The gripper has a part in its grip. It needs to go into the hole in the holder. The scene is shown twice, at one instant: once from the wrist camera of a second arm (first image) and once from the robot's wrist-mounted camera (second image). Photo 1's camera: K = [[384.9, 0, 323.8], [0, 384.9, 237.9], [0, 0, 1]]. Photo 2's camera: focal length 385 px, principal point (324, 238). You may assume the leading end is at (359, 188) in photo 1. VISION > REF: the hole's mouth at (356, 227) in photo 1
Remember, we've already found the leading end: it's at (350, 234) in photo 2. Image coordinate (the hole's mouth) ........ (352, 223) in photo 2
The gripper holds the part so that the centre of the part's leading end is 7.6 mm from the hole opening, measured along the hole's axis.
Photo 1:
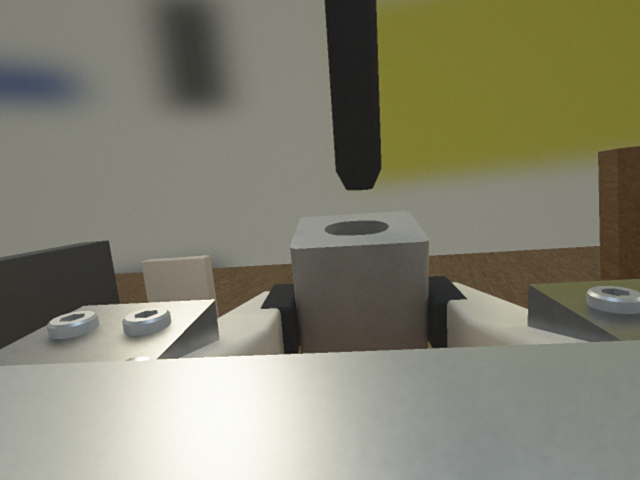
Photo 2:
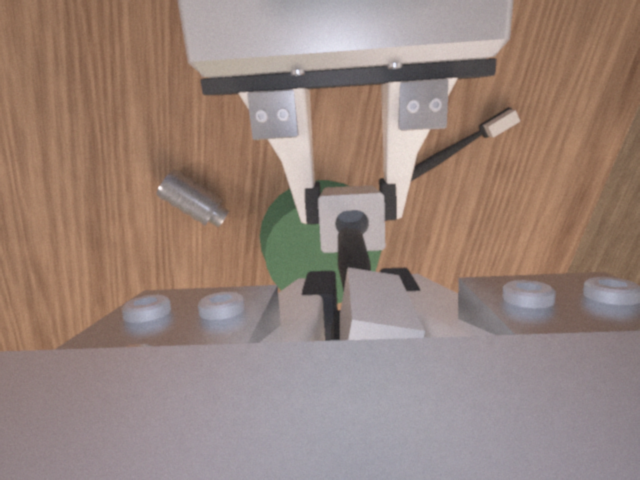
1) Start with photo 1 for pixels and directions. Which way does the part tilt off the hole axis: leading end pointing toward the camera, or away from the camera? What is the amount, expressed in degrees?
1° toward
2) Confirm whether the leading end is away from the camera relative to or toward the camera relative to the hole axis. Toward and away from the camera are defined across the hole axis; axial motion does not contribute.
away
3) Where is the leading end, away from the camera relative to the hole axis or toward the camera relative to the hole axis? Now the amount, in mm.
3 mm away
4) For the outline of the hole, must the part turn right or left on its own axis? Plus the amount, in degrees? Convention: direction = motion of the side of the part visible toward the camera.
12° right
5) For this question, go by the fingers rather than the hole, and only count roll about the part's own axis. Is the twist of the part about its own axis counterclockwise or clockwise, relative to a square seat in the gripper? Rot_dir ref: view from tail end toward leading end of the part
clockwise
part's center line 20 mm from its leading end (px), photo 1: (354, 86)
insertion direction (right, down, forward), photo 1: [0.07, 0.95, 0.31]
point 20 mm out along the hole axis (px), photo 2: (353, 233)
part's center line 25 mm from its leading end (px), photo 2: (352, 252)
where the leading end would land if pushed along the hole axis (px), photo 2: (349, 230)
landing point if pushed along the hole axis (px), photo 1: (360, 223)
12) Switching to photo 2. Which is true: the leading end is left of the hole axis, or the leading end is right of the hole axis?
left
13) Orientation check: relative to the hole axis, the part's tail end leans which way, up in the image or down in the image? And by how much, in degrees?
1° down
